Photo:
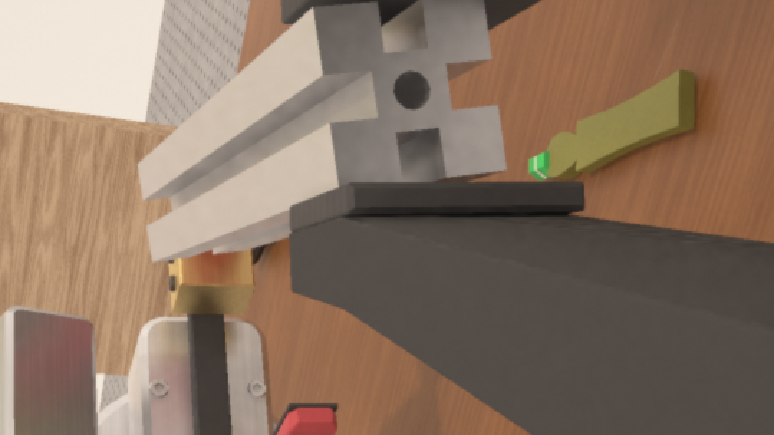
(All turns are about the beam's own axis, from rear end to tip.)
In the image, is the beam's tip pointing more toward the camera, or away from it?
Away
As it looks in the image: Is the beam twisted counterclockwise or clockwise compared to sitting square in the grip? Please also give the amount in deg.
Counterclockwise, 6.2 deg
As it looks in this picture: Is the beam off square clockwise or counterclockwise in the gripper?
Counterclockwise
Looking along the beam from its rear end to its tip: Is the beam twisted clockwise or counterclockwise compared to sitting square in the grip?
Counterclockwise
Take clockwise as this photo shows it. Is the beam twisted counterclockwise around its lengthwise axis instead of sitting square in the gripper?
Yes
